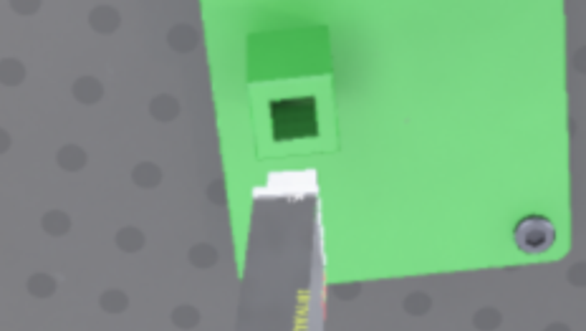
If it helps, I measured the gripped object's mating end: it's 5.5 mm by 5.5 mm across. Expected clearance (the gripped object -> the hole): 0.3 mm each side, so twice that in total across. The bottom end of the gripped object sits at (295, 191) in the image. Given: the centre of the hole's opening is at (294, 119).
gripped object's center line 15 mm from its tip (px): (288, 256)
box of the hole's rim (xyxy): [268, 95, 319, 142]
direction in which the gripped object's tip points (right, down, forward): [0.06, -0.51, 0.86]
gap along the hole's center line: 28 mm
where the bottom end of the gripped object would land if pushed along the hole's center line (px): (290, 90)

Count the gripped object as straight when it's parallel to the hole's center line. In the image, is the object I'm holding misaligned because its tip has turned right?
Yes

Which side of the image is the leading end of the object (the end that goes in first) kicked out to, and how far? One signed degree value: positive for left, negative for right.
-4°

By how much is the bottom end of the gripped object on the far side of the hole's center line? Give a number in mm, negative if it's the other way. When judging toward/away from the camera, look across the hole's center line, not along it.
-4

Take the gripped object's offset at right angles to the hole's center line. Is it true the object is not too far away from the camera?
Yes
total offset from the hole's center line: 4 mm
